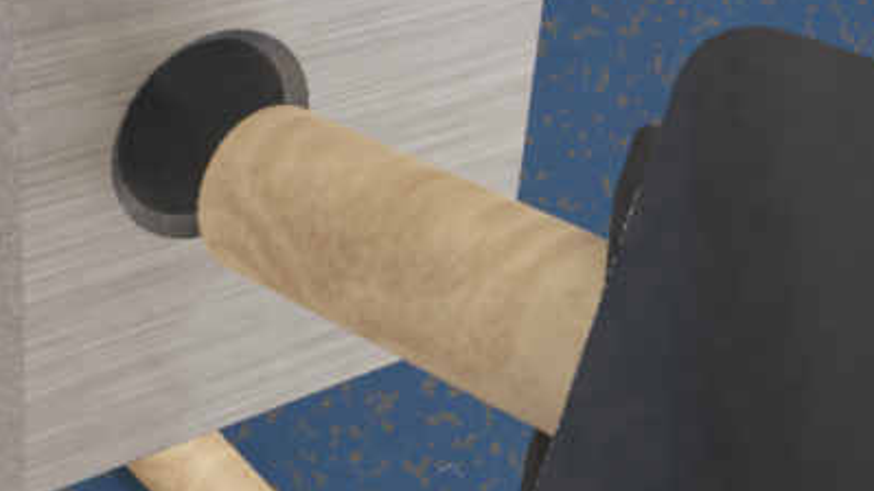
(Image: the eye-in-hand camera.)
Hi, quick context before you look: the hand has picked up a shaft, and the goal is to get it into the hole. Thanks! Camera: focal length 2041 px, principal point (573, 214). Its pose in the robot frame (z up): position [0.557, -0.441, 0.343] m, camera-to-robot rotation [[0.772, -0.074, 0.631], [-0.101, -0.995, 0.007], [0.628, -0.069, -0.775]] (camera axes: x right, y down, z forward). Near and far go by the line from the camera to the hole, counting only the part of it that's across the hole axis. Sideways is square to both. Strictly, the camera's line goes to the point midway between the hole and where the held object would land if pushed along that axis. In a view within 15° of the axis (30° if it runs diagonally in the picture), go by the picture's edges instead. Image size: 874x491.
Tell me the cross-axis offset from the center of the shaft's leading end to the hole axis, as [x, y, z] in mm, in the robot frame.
[-2.8, 2.7, 2.0]
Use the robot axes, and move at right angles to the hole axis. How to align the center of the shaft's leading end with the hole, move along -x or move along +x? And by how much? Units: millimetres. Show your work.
Move down in the image ≈ -1.1 mm, along [-0.58, -0.72, -0.38]
Move farther from the camera ≈ -4.2 mm, along [0.81, -0.46, -0.37]
x: -1.1 × -0.58 + -4.2 × 0.81 = -2.8 mm
Answer: -x, 2.8 mm
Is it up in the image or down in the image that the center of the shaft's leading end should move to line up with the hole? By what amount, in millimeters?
Up, 1.1 mm
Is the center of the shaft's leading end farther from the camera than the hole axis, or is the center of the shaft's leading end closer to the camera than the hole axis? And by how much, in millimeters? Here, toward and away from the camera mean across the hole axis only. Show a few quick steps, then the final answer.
Leading end at (252, 182), hole at (213, 136)
Gap along the axis ≈ 2.8 mm
Pushed straight in, it lands at (234, 167)
Its miss has a component of 35.8 px farther from the camera
Scale that way ≈ 8.48 px/mm
Offset = 35.8 / 8.48 = 4.2 mm
Answer: Farther, 4.2 mm
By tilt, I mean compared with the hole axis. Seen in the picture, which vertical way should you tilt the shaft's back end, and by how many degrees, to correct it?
Down, 9°
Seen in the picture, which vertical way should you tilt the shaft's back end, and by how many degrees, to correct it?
Down, 9°
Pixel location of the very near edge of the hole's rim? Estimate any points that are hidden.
(155, 90)
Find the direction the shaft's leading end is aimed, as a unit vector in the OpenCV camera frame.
[-0.75, -0.32, 0.58]
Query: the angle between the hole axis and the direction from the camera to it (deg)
44°
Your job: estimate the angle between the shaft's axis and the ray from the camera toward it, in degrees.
46°
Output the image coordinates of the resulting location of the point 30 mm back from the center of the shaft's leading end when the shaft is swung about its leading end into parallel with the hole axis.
(473, 355)
